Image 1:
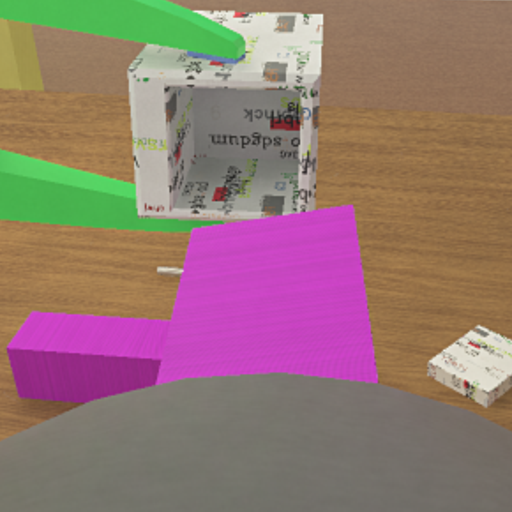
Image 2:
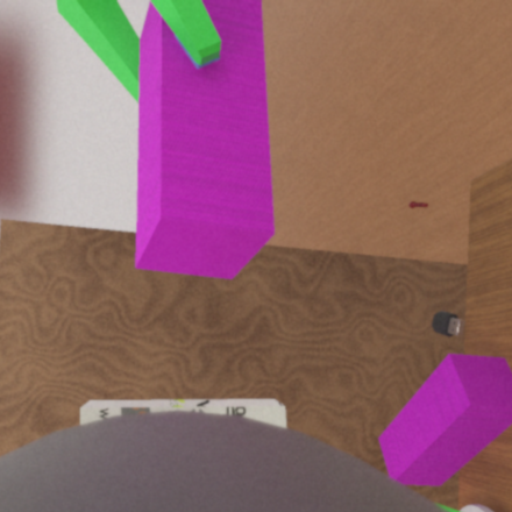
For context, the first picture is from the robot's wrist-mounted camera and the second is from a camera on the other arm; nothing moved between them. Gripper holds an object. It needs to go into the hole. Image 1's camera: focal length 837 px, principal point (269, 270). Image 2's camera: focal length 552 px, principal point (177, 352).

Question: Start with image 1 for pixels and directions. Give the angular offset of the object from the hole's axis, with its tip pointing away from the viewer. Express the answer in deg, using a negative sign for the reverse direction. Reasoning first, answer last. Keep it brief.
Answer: If it were straight, the object would be seen about 30° from end-on
It's seen about 31° from end-on
Its back end leans 31 - 30 = 1° away from the viewer, so its tip points toward the viewer
Final answer: -1
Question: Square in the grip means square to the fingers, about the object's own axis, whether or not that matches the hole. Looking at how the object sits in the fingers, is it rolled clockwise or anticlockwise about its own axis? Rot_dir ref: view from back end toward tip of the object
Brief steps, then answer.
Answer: Across its tip, its midline runs from (209, 296) to (363, 274)
Square in the fingers, that would run from (207, 283) to (363, 287)
So it's rolled about 11° anticlockwise
Final answer: anticlockwise
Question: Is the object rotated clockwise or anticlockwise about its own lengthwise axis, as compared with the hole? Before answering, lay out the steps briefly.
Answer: Across its tip, its midline runs from (209, 296) to (363, 274)
Matched to the hole, that would run from (207, 283) to (363, 287)
So it's rolled about 11° anticlockwise
Final answer: anticlockwise
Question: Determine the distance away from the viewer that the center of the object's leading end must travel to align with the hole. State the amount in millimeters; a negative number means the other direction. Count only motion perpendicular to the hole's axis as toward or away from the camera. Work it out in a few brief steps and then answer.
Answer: Image 1: tip at (285, 285), hole at (234, 153)
Image 2: tip at (200, 252), hole at (174, 414)
Let g be the gap along the axis, d the offset away from image 1's camera, and s the offset to the right in image 1
s ≈ 21.6 mm
In image 1 it looks 29.4 mm out along the axis: 0.36 g + 0.93 d - 0.1 s = 29.4
In image 2 it looks 60.2 mm out along the axis: 0.99 g + 0.01 d - 0.12 s = 60.2
Solving: g = 63.3 mm, d = 9.4 mm
Final answer: -9.4
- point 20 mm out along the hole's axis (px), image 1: (227, 176)
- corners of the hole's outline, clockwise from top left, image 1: (167, 87), (301, 91), (297, 214), (172, 209)
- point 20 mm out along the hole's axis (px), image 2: (173, 352)
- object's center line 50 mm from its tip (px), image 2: (198, 137)
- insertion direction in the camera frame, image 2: [0.02, 0.97, -0.23]
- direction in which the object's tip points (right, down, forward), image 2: [0.00, 0.96, -0.27]
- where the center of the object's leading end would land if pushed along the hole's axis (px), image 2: (206, 421)
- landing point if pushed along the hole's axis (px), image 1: (294, 191)
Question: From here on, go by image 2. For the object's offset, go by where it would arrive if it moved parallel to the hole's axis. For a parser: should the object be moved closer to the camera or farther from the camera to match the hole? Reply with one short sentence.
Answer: It should be moved closer to the camera.
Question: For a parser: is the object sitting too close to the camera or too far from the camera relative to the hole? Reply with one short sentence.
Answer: It is too far from the camera.
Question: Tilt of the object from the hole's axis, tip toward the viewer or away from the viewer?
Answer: toward
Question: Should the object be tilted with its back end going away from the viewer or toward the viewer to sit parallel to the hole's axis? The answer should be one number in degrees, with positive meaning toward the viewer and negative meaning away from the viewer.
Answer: 2
